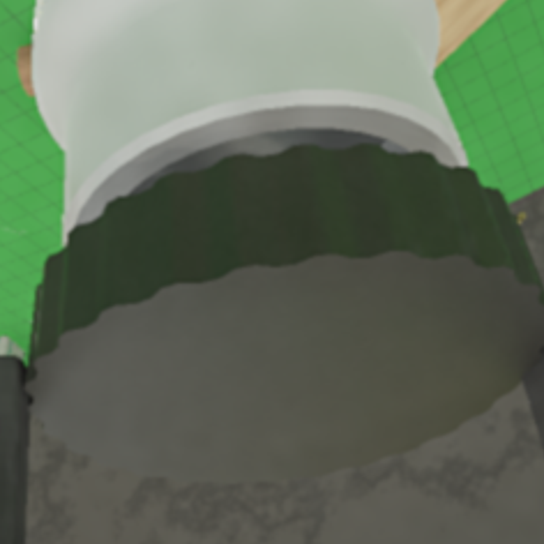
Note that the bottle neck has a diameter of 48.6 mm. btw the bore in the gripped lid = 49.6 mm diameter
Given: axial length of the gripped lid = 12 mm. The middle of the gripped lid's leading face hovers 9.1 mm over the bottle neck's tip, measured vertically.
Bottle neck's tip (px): [272, 241]
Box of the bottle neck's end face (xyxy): [72, 105, 464, 332]
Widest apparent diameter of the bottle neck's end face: 397 px
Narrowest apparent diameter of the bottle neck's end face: 217 px
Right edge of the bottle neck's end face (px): [463, 196]
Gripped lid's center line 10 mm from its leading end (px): [292, 387]
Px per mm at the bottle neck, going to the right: 8.6
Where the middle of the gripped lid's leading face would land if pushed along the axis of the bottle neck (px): [271, 241]
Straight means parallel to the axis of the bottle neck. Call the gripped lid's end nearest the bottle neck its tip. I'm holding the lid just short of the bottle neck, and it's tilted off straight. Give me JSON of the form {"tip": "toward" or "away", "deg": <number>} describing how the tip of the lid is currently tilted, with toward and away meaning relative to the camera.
{"tip": "away", "deg": 2.7}
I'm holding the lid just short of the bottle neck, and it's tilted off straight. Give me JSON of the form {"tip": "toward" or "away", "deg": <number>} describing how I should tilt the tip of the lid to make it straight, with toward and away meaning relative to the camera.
{"tip": "toward", "deg": 2.7}
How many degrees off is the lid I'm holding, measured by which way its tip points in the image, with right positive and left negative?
1.8°
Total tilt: 3.2 degrees
